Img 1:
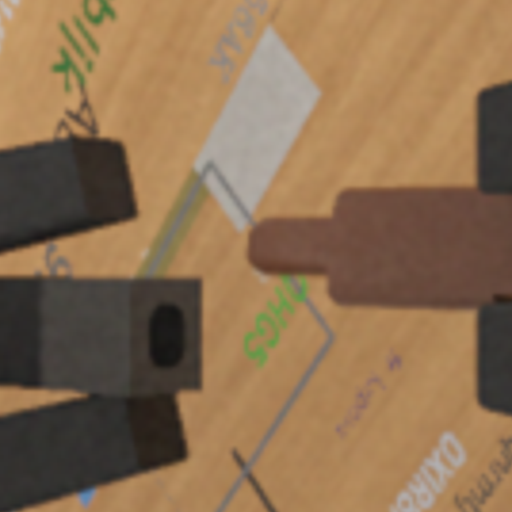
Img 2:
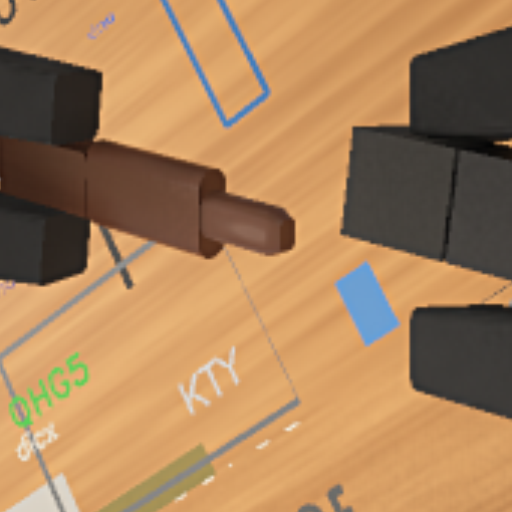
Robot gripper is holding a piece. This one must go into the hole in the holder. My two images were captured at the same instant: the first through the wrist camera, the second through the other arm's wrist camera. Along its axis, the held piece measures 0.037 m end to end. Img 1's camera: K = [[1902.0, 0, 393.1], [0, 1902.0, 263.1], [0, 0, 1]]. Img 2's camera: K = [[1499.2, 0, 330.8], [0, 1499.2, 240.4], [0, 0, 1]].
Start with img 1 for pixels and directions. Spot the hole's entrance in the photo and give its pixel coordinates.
(166, 335)
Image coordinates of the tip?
(257, 246)
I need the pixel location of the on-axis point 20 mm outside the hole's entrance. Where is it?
(360, 343)
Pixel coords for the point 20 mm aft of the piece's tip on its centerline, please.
(466, 247)
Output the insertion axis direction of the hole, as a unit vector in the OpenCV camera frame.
[-0.76, 0.00, 0.65]
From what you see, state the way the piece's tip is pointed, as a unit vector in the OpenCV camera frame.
[-0.75, -0.01, 0.66]
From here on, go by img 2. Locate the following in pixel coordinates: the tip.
(287, 235)
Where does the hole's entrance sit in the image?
(375, 178)
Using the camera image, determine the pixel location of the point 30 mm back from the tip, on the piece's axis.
(58, 170)
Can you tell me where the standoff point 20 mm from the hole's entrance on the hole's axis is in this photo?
(202, 137)
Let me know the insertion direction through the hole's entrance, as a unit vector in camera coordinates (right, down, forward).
[0.77, 0.21, -0.60]
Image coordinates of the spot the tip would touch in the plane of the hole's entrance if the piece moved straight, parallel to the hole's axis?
(370, 258)
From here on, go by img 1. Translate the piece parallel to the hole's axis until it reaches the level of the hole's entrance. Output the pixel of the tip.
(172, 246)
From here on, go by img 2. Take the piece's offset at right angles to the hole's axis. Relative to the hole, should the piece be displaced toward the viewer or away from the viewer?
Toward the viewer
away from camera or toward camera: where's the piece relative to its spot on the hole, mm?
away from camera, 2.2 mm
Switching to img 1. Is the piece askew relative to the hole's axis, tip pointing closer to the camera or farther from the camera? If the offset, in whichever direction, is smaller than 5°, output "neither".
neither
